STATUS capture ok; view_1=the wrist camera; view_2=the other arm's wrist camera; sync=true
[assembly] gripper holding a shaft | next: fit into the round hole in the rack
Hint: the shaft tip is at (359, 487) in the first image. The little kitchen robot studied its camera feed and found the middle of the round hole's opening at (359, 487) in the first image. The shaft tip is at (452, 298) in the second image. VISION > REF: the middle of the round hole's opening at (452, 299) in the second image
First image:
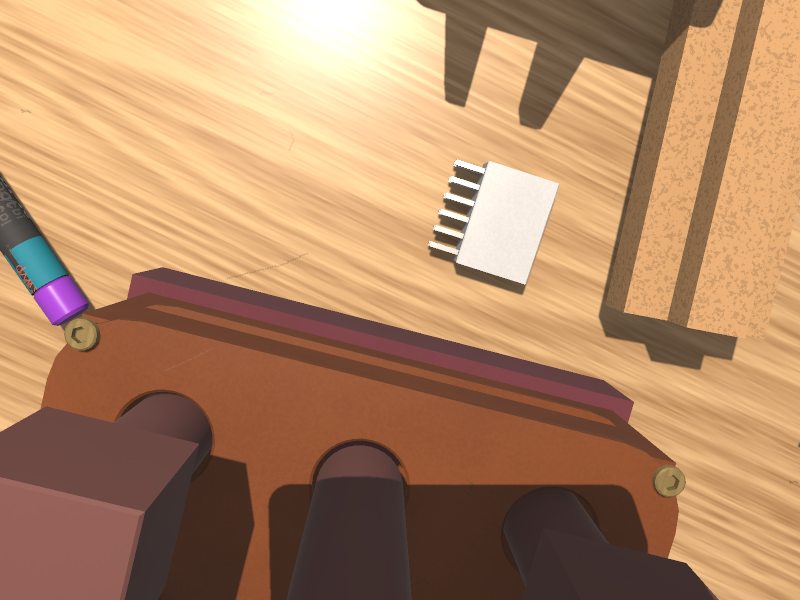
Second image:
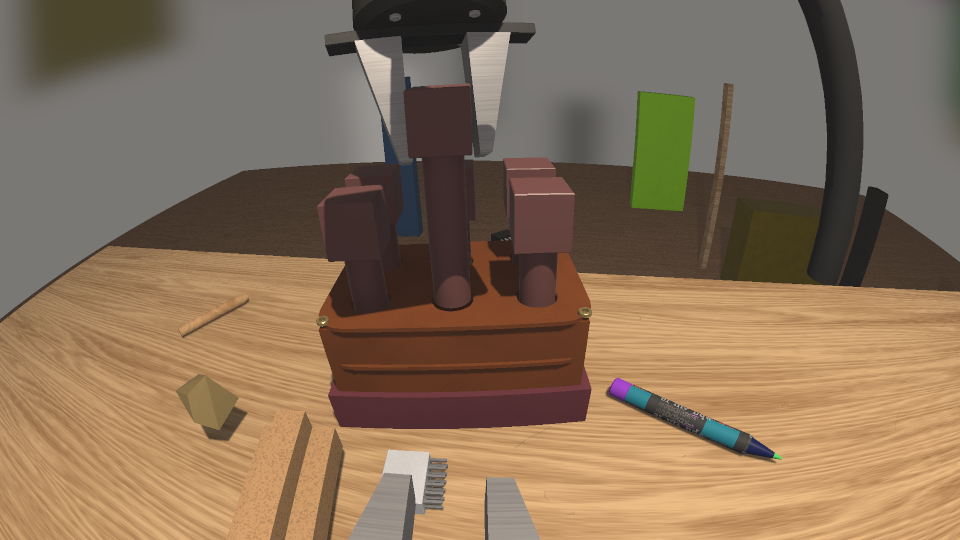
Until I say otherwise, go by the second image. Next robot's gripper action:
It's lined up and straight, so push it straight in.
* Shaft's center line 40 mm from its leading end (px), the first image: (351, 583)
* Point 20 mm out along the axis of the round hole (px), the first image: (356, 528)
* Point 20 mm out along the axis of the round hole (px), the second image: (449, 264)
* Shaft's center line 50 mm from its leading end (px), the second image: (446, 205)
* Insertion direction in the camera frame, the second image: [0.03, 0.89, 0.46]
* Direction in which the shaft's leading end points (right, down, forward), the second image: [0.03, 0.89, 0.46]
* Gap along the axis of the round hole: 1.1 mm
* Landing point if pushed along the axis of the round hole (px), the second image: (452, 299)
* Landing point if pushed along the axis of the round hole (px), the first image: (359, 485)
